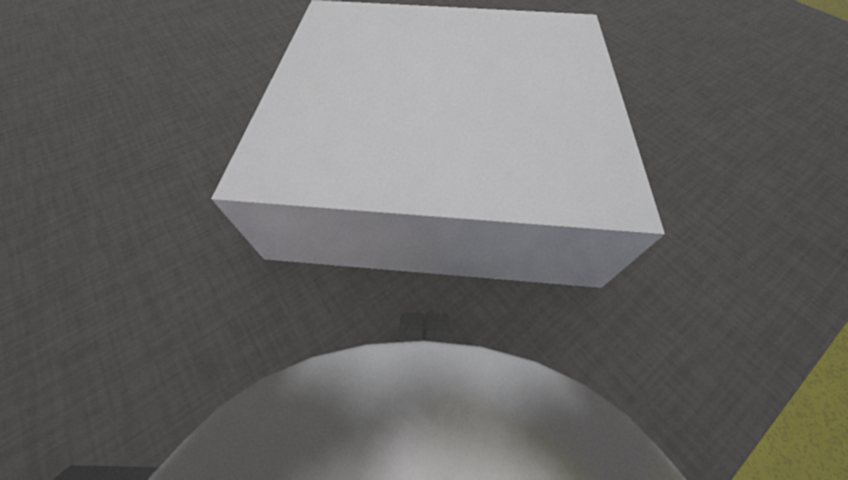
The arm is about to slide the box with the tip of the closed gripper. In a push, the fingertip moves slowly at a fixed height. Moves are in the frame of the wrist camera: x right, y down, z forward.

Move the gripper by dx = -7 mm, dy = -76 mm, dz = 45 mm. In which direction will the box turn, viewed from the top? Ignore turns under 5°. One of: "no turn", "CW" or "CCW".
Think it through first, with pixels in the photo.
The push goes from (424, 323) to (410, 158).
In the photo, it goes mostly up.
The center of mass is at (441, 128). Projected to the push's height, it's at (439, 152).
The push's line passes left of the center of mass.
Pushing up, left of the center of mass, turns it clockwise.
Answer: CW
